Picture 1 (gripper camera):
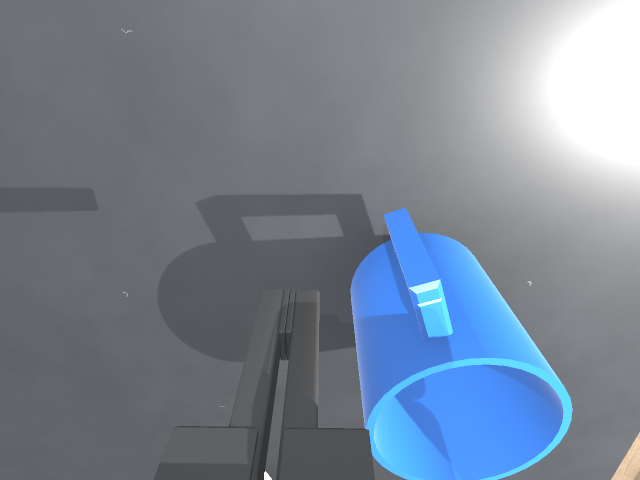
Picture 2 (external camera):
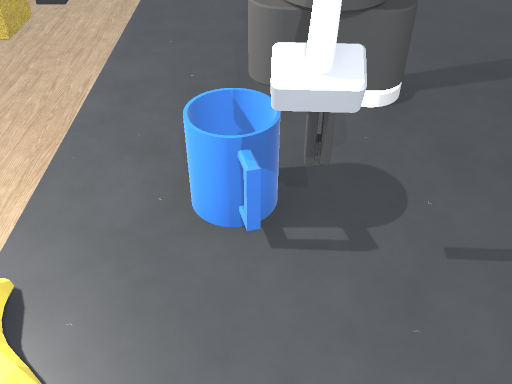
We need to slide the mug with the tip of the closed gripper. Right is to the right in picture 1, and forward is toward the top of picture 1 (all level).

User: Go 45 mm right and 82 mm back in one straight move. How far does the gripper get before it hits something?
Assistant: About 50 mm
